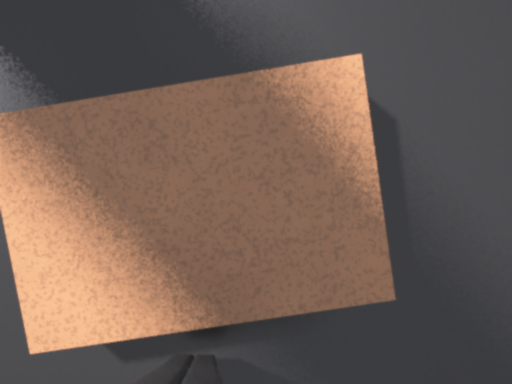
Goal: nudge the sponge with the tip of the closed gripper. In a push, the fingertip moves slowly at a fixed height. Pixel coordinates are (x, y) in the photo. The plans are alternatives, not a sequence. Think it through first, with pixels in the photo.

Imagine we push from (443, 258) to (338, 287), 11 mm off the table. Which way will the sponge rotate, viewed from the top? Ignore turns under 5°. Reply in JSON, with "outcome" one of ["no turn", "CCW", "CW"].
Center of mass: (198, 203)
Looking along the push, its line passes 40 mm left of the center of mass.
Pushing on the left turns it clockwise.
Answer: {"outcome": "CW"}

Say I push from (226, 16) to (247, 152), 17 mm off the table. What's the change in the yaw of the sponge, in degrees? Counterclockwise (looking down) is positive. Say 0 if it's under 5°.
Center of mass: (198, 203)
Looking along the push, its line passes 18 mm left of the center of mass.
Pushing on the left turns it clockwise.
Answer: -16
